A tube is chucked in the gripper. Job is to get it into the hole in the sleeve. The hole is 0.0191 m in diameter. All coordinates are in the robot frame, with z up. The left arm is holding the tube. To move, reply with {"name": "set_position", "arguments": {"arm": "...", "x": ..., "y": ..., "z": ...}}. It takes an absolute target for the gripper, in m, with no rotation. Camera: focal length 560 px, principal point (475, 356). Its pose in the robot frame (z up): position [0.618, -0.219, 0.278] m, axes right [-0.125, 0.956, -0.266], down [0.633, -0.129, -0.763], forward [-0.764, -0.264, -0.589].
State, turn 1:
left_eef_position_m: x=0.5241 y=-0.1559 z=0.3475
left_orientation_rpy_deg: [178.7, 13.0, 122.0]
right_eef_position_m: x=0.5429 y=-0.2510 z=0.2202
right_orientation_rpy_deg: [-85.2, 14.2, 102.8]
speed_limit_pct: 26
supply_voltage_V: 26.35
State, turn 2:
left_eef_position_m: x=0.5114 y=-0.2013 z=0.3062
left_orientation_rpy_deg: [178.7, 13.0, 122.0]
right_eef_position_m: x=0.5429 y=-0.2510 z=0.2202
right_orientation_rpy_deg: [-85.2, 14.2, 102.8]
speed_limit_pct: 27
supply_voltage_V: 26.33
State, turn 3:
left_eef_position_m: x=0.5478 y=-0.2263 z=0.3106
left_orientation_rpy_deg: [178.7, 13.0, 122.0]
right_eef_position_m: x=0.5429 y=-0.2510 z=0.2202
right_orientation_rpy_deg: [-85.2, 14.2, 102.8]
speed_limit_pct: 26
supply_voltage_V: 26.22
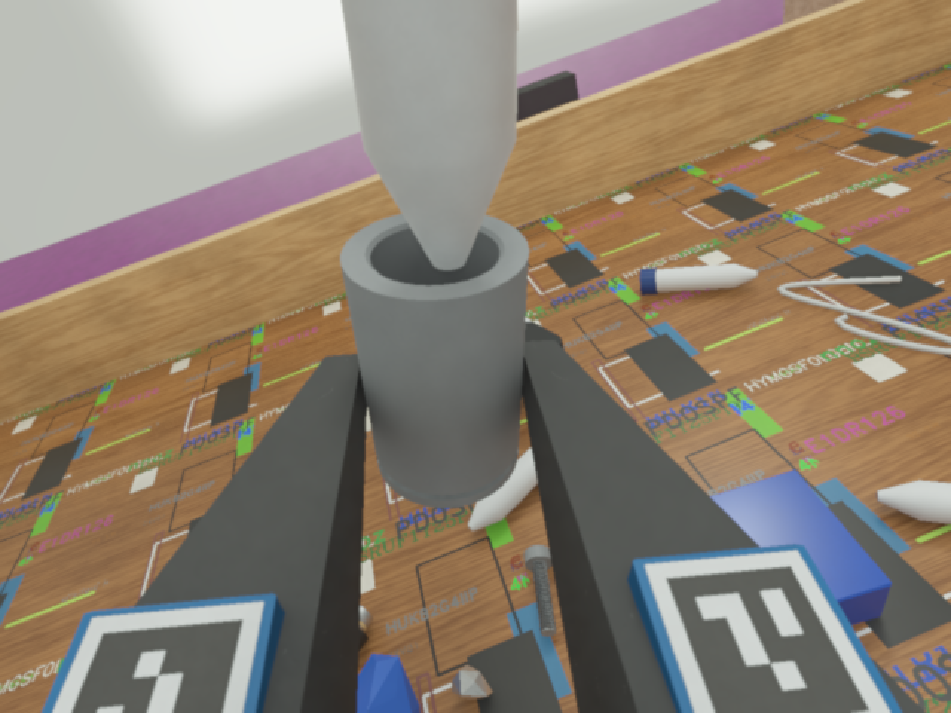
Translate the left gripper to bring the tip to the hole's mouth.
{"name": "set_position", "arguments": {"arm": "left", "x": 0.5438, "y": -0.2290, "z": 0.3110}}
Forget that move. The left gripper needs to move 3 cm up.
{"name": "set_position", "arguments": {"arm": "left", "x": 0.5478, "y": -0.2263, "z": 0.3406}}
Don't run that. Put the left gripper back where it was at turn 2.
{"name": "set_position", "arguments": {"arm": "left", "x": 0.5114, "y": -0.2013, "z": 0.3062}}
